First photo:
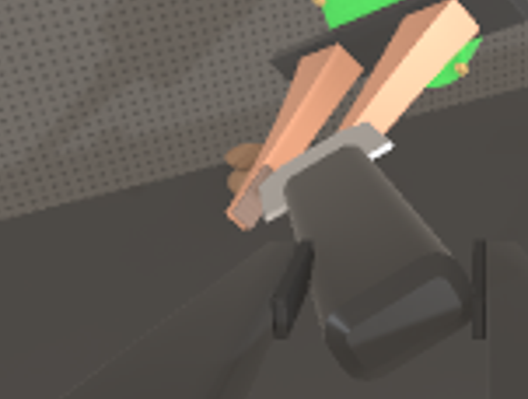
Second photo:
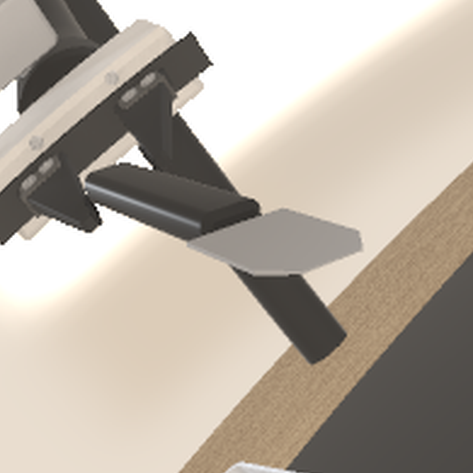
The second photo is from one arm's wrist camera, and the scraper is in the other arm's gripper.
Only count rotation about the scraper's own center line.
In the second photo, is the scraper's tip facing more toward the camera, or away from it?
toward
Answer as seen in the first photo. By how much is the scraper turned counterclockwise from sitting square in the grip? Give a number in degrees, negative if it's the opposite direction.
28.7
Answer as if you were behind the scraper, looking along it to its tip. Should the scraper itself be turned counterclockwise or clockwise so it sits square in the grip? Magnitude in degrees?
clockwise, 28.7 deg
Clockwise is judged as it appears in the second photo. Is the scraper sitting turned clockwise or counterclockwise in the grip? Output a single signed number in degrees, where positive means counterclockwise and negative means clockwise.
-28.7
